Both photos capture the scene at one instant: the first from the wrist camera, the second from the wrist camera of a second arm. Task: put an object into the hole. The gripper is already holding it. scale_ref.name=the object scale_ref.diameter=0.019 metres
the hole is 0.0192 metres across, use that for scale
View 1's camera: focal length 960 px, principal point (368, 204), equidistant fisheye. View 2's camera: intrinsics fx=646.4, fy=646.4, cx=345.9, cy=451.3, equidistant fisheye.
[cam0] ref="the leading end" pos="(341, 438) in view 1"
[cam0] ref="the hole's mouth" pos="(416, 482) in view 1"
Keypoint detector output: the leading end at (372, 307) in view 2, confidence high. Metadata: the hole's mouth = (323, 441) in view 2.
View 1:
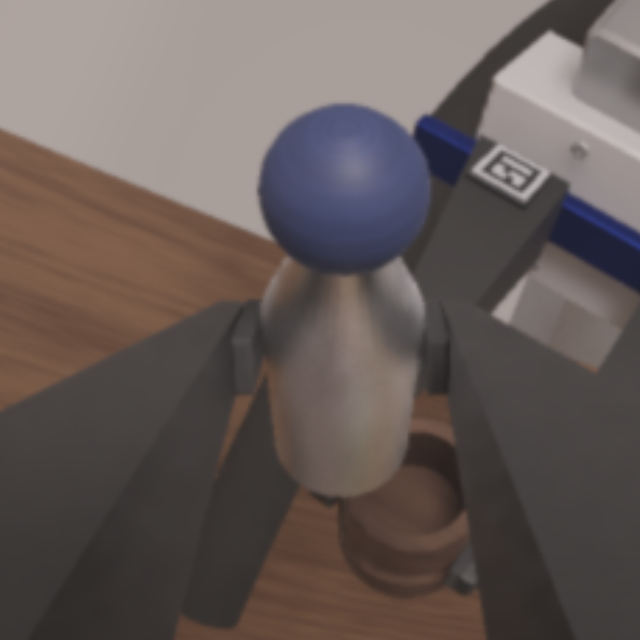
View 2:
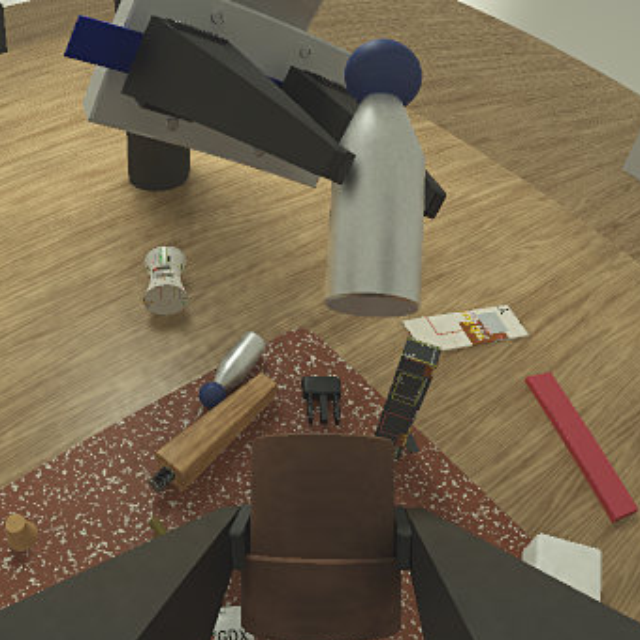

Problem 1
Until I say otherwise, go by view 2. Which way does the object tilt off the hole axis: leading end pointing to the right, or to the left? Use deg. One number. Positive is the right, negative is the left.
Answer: -2.6
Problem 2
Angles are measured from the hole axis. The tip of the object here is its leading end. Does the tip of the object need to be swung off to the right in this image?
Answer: Yes.
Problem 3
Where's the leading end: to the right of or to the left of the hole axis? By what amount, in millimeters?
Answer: Right, 9 mm
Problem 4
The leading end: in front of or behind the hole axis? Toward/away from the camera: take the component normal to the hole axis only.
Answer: Behind
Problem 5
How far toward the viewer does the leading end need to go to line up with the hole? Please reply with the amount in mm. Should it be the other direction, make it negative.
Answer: +9
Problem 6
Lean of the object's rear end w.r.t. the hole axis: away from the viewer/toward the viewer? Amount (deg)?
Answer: Toward, 5.4°
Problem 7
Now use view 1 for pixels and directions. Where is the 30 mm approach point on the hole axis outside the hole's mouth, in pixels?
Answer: (427, 417)
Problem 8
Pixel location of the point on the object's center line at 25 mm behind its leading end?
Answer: (342, 346)
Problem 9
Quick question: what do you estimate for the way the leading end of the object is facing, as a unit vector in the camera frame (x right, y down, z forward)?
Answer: [-0.03, 0.65, 0.76]
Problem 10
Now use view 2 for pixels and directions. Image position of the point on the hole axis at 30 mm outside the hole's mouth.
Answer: (326, 278)
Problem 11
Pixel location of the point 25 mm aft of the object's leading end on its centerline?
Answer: (377, 190)
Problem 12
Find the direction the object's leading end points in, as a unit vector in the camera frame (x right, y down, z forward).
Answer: [-0.06, 1.00, 0.00]
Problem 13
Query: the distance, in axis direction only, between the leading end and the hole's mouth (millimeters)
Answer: 28 mm
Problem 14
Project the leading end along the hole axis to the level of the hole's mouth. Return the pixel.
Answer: (371, 447)
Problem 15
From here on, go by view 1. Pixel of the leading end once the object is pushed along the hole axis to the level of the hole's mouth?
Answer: (343, 495)
